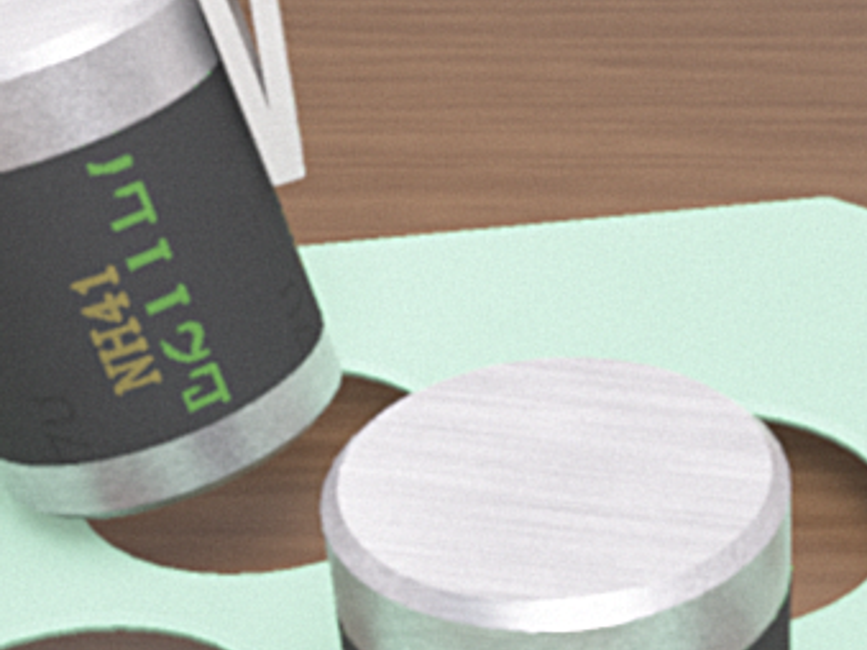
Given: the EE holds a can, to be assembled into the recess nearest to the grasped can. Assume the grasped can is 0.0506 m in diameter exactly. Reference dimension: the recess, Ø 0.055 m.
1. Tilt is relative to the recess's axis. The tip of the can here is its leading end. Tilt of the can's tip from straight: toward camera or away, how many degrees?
Toward, 9°

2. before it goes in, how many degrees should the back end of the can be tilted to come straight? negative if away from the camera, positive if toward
+9°

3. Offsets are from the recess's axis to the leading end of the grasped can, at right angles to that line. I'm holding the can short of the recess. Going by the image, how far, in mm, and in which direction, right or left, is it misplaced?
11.6 mm, left

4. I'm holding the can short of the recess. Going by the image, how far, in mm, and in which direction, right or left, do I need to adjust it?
11.6 mm, right

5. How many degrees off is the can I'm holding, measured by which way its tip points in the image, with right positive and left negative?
11°

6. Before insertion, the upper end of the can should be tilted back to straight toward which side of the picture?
Right
